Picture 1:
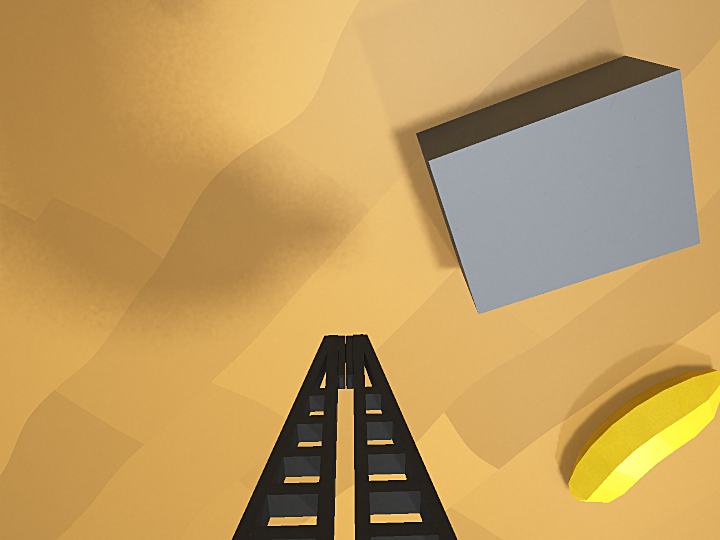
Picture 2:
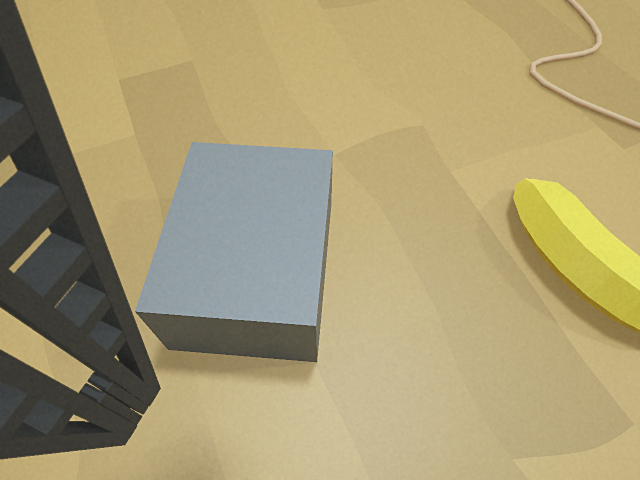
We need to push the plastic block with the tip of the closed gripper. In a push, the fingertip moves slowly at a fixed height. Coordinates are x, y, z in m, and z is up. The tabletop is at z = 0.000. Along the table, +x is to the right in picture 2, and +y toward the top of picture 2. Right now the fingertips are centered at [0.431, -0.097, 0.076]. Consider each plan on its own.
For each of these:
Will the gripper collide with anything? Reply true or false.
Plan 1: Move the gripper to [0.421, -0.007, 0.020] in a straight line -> true
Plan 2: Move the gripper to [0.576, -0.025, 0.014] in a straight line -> true
